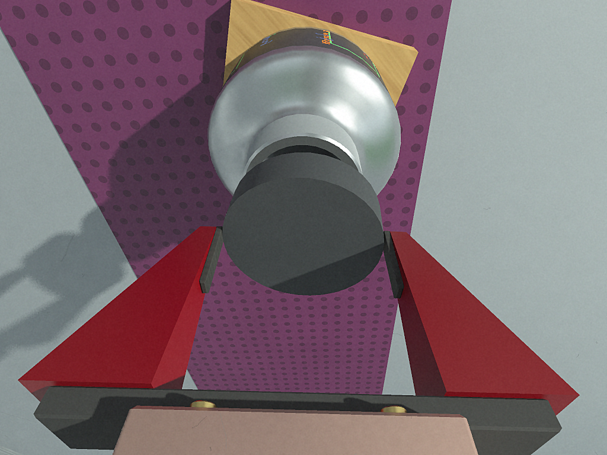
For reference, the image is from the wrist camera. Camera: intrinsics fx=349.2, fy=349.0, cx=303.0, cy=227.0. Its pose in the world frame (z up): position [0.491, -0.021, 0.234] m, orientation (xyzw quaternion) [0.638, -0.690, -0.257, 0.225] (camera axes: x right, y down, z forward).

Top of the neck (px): [302, 190]
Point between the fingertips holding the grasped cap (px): [303, 233]
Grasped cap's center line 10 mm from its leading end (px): [303, 236]
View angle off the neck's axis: 33.9 degrees
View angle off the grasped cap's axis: 39.9 degrees
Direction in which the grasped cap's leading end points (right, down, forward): [0.08, -0.66, 0.75]
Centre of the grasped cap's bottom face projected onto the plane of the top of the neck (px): [305, 192]
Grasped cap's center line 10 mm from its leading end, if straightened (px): [305, 235]

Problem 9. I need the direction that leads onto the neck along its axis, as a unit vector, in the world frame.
[0.00, 0.00, -1.00]

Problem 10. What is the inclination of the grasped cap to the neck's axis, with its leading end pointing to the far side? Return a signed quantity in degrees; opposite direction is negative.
-1.5

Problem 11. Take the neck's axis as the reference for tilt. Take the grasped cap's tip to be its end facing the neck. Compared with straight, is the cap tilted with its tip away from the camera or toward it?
It's tilted with its tip toward the camera.

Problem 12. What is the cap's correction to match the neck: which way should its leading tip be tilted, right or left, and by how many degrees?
Left, 3.5 degrees

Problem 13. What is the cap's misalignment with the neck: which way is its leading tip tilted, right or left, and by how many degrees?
Right, 3.5 degrees

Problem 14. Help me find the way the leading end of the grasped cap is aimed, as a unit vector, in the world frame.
[0.02, -0.06, -1.00]

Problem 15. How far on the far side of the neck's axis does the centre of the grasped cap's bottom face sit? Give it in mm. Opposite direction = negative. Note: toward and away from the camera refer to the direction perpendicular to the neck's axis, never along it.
1

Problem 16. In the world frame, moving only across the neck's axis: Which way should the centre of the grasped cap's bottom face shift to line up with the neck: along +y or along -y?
+y
